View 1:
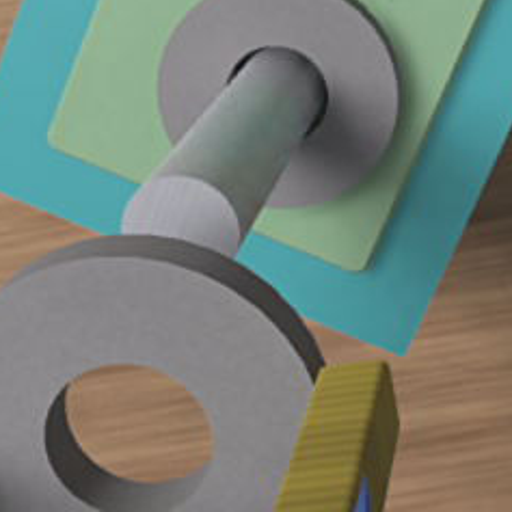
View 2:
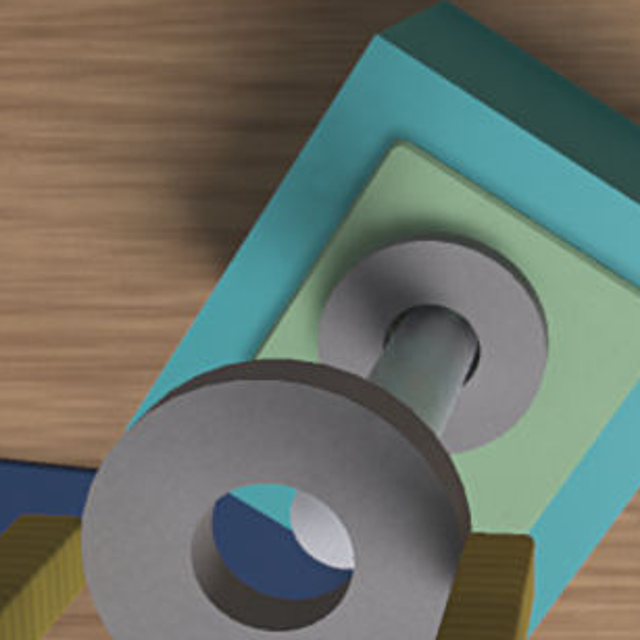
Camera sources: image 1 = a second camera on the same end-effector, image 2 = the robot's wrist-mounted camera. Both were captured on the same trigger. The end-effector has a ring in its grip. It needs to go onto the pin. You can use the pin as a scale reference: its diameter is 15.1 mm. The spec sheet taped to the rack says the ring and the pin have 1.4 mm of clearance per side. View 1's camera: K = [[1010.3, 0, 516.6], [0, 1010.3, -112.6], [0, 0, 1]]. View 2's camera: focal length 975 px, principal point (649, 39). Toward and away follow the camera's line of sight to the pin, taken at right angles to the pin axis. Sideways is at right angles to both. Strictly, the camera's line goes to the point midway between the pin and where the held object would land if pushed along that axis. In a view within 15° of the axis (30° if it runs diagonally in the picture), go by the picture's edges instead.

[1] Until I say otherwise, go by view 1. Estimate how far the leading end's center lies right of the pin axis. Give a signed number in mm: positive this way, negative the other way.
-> +8

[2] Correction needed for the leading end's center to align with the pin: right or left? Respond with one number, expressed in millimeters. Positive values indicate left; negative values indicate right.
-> +8

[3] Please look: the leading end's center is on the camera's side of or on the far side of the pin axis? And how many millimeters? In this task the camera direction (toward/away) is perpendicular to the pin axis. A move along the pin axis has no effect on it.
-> 9 mm to the far side

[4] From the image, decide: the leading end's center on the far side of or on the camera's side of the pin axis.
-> far side
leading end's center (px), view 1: (146, 410)
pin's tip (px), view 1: (180, 232)
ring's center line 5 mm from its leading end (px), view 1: (128, 441)
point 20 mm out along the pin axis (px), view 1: (115, 323)
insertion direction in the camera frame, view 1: [0.02, -0.16, 0.99]
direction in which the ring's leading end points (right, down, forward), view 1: [0.02, -0.16, 0.99]
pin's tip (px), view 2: (346, 518)
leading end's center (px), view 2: (289, 528)
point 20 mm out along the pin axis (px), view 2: (289, 630)
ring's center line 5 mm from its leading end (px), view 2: (272, 558)
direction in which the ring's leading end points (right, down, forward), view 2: [0.02, -0.16, 0.99]
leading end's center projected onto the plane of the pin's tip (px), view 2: (342, 439)
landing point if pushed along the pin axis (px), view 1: (200, 315)

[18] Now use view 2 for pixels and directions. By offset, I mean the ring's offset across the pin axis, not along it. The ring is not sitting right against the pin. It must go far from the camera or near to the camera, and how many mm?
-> Far from the camera, by 10 mm.

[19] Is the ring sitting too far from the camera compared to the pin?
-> No

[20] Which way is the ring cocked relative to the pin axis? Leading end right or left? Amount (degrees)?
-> 0°
